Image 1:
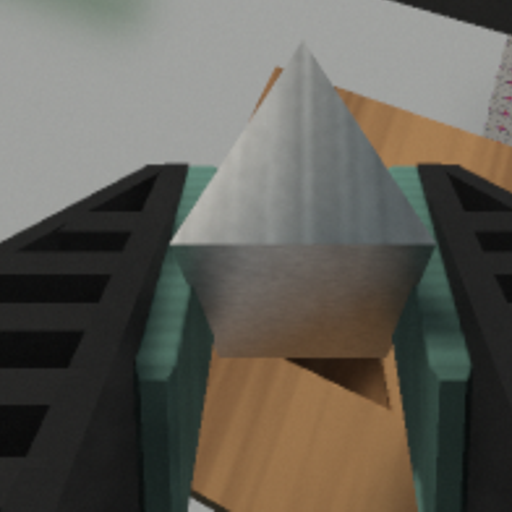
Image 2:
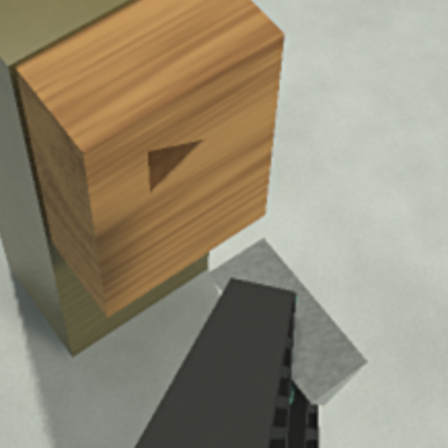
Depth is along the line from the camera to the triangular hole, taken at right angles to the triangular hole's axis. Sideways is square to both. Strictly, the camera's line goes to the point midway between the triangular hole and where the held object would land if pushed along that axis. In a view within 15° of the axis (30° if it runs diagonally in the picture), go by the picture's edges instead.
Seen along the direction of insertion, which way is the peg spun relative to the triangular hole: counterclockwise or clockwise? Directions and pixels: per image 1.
It's spun counterclockwise.
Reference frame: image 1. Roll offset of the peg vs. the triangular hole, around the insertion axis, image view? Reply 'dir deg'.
ccw 23.0
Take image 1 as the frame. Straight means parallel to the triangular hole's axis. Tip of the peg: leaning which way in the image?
Left
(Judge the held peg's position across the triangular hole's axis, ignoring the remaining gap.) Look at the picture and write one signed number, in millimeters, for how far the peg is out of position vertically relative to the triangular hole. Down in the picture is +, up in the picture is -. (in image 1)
+3.4 mm
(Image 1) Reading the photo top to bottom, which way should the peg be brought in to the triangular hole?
Toward the top
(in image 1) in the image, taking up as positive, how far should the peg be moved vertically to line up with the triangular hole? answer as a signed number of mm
+3.4 mm
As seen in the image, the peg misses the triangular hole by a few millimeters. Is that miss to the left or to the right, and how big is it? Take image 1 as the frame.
To the left, 1.6 mm
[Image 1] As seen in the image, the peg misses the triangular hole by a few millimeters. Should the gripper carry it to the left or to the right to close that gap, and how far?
To the right, 1.6 mm
